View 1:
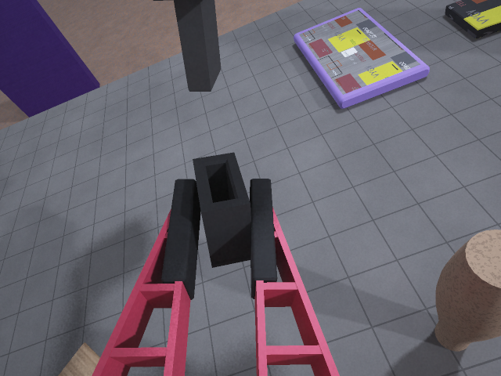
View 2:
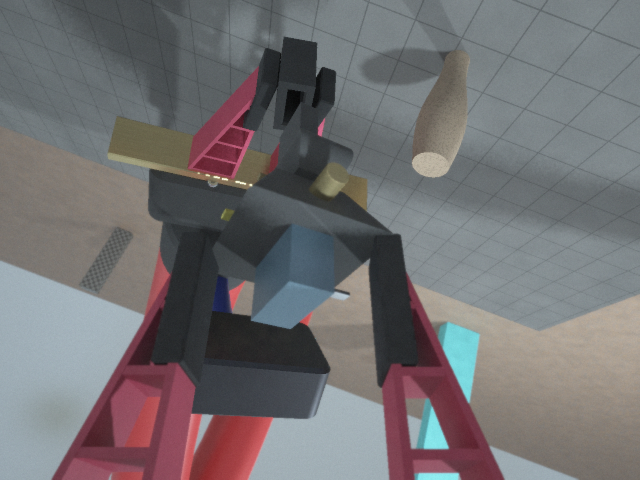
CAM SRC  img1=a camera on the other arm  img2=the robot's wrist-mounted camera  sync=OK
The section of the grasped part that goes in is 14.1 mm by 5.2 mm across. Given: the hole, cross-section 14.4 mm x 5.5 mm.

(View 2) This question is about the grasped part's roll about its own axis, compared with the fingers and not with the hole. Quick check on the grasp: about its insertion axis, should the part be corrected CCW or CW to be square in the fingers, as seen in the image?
CCW
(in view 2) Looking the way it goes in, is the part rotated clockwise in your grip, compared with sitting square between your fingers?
Yes
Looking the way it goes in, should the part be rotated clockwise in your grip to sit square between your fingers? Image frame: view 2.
No
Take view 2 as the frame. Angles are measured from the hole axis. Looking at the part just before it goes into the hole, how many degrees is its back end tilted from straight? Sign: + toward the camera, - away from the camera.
+4°
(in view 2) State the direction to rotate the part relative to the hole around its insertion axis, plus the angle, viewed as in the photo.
counterclockwise, 18°
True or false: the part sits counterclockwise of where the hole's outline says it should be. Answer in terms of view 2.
False.
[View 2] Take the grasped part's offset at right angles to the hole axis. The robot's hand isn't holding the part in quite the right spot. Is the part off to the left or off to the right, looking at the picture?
It's off to the right.
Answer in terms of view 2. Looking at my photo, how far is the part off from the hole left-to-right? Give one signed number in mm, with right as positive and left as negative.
+1.9 mm
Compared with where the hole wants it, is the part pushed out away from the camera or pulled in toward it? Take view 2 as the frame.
Pulled in
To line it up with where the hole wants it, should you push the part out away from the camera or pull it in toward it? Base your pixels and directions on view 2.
Push out
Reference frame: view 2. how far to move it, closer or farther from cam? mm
farther, 13.5 mm
